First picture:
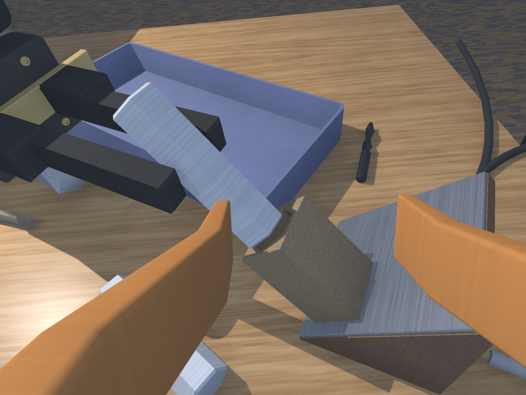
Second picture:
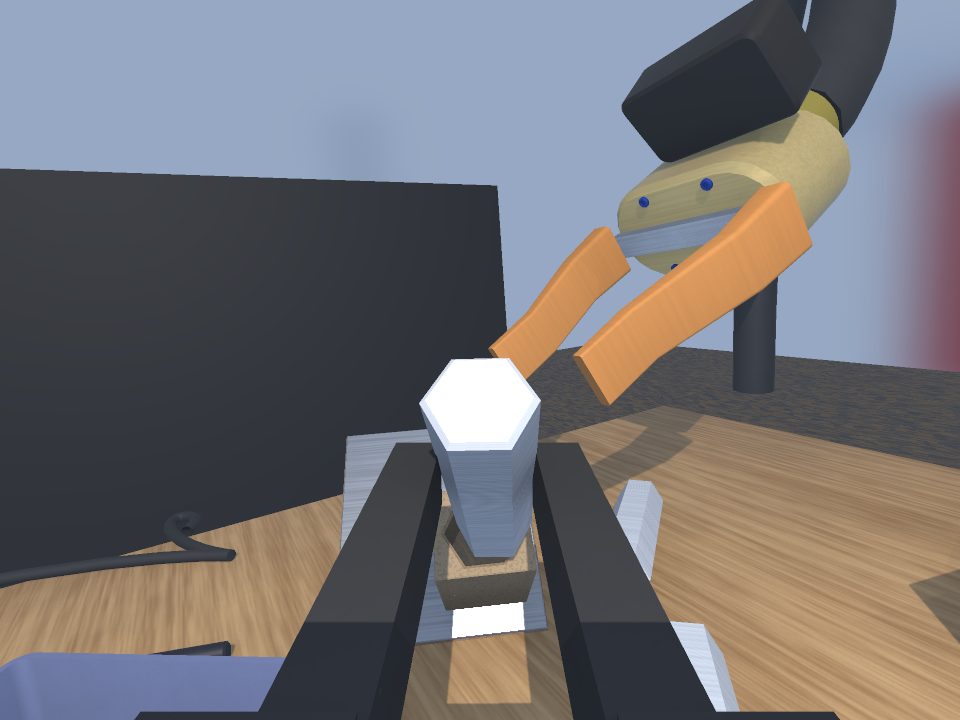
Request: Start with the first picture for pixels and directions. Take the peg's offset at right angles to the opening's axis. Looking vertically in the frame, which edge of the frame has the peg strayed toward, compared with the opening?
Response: The bottom edge
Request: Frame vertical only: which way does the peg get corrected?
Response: Toward the top
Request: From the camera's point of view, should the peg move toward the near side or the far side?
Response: Toward the far side.
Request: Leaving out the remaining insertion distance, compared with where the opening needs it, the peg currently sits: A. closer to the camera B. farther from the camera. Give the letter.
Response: A
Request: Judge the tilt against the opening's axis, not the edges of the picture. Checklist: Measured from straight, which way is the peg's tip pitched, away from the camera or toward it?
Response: The tip is pitched 1.6° toward the camera.
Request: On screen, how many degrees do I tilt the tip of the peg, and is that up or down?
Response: 2.2°, up
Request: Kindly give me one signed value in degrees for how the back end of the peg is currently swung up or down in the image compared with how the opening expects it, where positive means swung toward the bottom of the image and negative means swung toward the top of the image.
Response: -2.2°
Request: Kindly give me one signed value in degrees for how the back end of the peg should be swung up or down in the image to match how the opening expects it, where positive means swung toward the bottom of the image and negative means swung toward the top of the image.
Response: +2.2°
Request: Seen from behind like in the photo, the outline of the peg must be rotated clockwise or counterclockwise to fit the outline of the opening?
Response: counterclockwise
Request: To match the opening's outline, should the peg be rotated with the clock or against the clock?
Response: against
